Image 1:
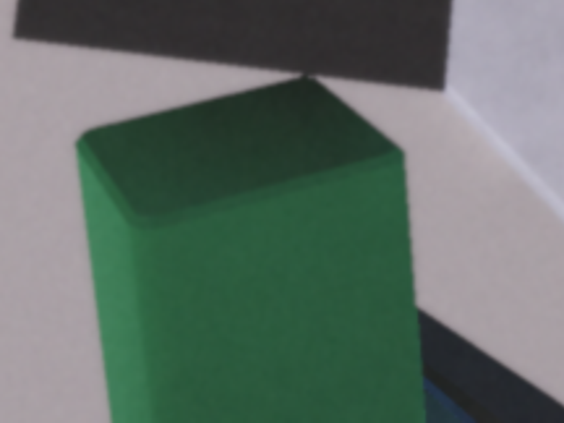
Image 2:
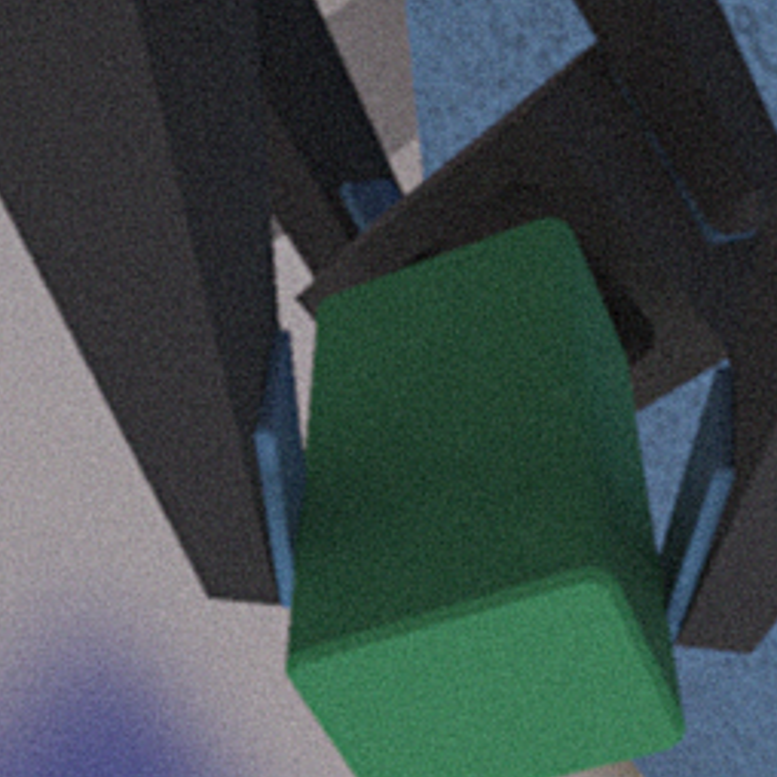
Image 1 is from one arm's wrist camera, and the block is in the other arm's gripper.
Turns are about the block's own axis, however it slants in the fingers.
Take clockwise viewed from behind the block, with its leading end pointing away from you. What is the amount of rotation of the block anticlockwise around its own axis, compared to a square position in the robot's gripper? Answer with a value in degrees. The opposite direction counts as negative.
25.5
